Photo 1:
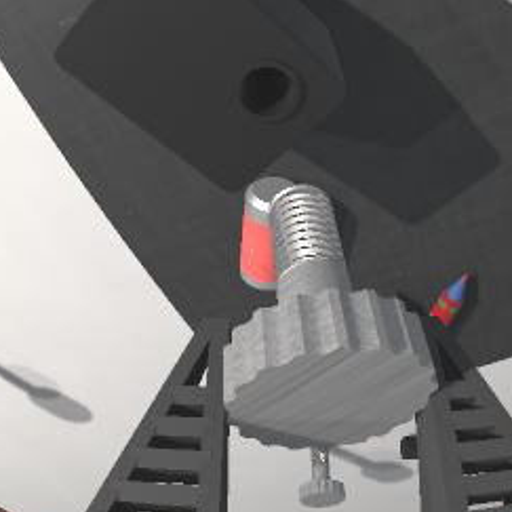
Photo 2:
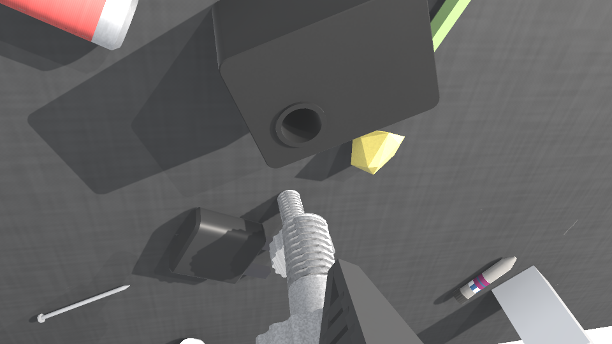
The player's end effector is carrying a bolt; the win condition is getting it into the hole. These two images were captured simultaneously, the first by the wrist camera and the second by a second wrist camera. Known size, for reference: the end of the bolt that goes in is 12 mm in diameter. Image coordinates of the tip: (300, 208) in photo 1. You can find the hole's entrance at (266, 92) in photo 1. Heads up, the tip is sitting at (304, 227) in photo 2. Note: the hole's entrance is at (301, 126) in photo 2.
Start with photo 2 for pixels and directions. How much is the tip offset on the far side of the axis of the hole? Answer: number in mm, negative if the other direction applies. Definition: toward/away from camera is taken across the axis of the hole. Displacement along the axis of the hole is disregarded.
1.9
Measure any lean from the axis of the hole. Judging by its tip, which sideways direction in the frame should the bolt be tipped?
Left
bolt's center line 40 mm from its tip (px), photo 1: (332, 404)
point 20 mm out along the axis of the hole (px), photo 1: (265, 132)
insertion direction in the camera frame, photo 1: [0.00, -0.63, 0.78]
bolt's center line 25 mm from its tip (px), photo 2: (317, 316)
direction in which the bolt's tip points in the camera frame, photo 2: [-0.12, -0.67, 0.73]
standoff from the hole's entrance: 39.8 mm
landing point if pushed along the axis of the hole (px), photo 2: (280, 137)
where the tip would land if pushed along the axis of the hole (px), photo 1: (292, 109)
